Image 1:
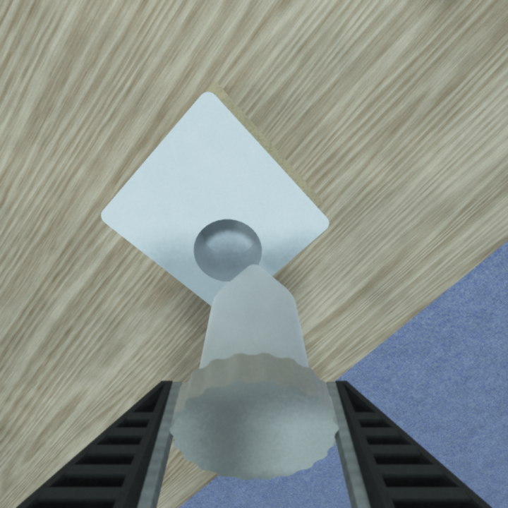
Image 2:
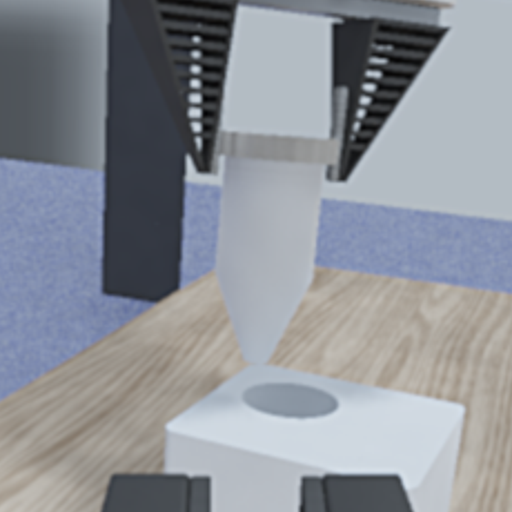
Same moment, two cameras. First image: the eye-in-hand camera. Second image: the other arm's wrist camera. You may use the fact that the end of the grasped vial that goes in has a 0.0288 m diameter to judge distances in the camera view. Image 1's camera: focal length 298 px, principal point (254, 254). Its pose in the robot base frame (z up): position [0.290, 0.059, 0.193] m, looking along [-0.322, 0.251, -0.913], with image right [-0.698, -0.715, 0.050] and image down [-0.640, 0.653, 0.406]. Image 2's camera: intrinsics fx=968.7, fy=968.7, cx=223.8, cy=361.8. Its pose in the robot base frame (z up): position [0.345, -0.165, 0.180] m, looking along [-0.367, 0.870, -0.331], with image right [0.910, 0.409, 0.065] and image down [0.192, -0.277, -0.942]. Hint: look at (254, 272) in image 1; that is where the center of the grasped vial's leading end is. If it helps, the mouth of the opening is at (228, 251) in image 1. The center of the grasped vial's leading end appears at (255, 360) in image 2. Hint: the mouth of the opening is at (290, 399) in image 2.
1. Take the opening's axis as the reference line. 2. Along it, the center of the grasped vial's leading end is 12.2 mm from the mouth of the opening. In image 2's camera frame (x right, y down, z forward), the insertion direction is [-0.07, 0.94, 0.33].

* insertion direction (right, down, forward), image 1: [-0.05, -0.41, 0.91]
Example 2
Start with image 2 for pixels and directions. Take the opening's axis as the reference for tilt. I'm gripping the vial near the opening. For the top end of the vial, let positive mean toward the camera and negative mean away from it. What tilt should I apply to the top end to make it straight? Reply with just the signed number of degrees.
5
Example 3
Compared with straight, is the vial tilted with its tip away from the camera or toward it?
It's tilted with its tip toward the camera.
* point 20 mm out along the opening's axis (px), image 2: (296, 338)
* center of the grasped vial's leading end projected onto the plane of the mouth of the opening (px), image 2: (252, 398)
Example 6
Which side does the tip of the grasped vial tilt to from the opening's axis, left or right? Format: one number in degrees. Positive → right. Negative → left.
-1
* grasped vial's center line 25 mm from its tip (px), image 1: (254, 311)
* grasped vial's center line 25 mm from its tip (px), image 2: (263, 278)
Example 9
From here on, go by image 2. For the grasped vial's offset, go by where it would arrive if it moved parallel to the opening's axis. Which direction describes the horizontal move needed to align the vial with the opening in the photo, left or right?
Right
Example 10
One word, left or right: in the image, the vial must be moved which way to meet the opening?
right
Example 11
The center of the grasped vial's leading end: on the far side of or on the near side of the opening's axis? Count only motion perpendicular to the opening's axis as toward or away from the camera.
near side
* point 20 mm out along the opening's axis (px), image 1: (226, 272)
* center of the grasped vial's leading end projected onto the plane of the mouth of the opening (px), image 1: (252, 259)
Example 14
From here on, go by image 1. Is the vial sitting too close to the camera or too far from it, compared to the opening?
Too far
